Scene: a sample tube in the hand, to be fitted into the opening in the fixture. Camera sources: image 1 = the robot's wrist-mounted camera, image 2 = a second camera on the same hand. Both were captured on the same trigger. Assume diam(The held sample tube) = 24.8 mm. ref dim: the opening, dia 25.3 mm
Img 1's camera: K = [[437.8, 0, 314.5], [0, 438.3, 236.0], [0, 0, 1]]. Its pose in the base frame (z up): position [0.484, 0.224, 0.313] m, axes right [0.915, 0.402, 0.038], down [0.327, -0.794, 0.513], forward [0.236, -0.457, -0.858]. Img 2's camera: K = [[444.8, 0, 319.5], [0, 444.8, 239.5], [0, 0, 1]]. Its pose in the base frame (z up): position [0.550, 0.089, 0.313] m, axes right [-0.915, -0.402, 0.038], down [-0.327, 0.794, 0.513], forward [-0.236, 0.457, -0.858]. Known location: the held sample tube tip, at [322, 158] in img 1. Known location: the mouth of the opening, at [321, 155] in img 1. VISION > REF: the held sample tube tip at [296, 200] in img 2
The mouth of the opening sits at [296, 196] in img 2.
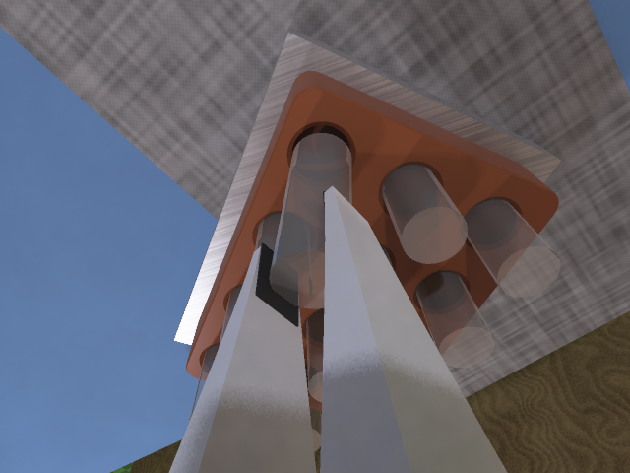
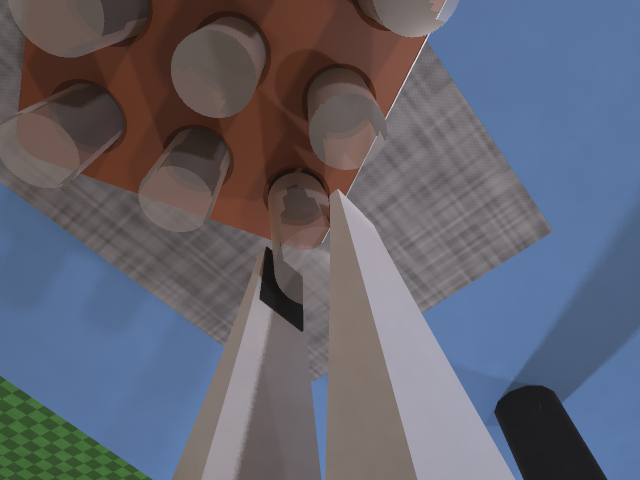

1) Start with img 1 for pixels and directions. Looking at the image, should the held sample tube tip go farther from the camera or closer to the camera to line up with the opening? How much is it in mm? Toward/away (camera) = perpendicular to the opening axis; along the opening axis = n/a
0.0 mm
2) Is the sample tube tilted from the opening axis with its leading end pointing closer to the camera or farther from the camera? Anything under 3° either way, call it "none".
Closer
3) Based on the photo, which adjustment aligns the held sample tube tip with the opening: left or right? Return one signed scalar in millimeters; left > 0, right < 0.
0.0
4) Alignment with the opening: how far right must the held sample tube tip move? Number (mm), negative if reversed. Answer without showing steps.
0.0
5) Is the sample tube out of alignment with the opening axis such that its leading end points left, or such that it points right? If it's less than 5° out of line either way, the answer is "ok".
Right
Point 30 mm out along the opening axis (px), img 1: [325, 184]
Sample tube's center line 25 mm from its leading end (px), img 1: [318, 193]
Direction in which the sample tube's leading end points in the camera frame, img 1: [0.06, -0.65, 0.76]
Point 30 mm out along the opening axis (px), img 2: [296, 230]
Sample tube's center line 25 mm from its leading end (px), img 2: [302, 218]
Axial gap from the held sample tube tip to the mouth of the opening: 3.6 mm
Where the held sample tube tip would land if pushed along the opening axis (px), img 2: [296, 196]
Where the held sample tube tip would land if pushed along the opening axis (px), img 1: [321, 155]
